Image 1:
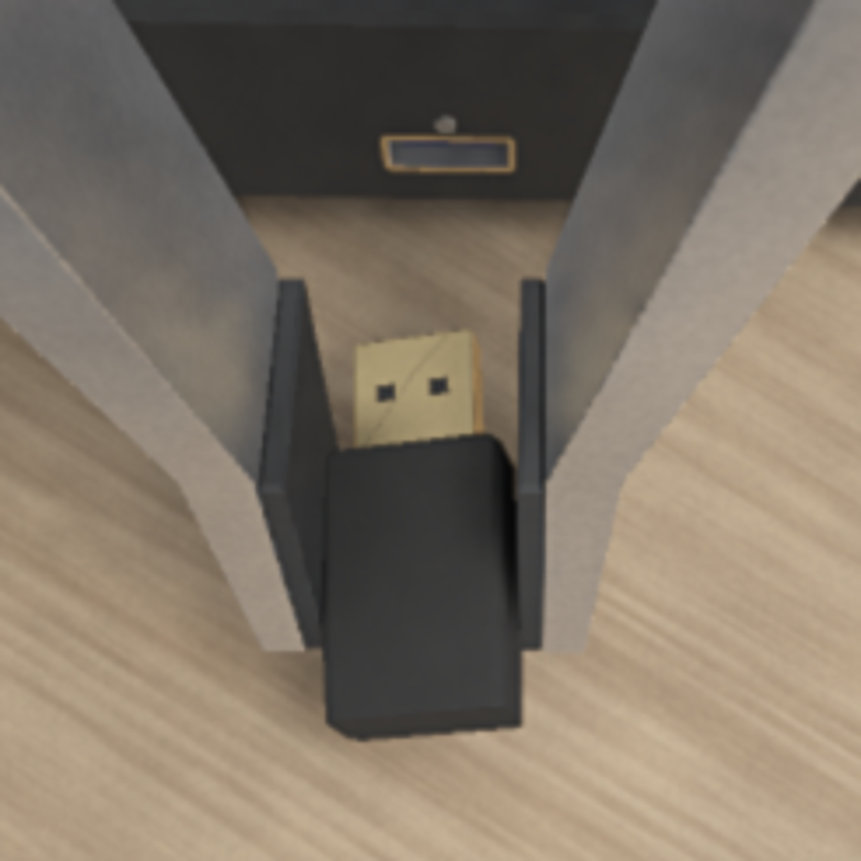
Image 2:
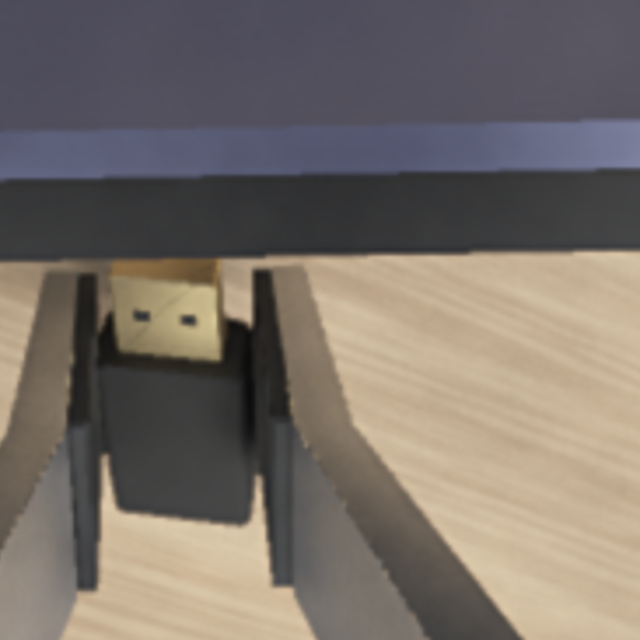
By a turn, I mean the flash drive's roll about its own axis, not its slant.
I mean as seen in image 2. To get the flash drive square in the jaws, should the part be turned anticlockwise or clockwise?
Anticlockwise

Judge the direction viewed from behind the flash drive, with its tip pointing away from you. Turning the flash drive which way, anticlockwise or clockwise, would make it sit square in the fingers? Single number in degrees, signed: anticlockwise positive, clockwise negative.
-11
